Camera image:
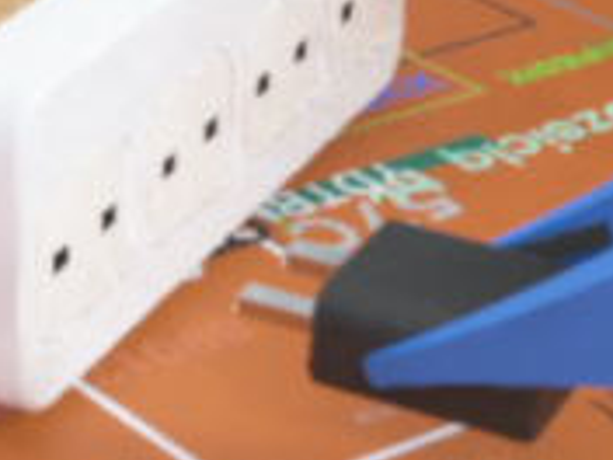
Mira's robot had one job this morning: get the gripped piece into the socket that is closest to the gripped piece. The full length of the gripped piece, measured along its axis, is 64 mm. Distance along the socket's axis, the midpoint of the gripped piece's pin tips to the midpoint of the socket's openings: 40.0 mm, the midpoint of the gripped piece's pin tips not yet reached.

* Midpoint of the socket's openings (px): (85, 238)
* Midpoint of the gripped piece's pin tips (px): (265, 275)
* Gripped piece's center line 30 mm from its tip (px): (405, 313)
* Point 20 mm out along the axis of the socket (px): (174, 257)
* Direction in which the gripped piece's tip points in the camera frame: [-0.89, -0.28, 0.35]
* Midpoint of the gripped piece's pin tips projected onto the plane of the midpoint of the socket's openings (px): (85, 236)
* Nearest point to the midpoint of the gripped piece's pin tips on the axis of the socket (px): (264, 276)
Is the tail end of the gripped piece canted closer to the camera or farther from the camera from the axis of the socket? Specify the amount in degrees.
Farther, 1°
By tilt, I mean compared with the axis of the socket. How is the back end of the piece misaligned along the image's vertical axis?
Tilted down
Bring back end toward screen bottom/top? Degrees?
Toward screen top, 3°
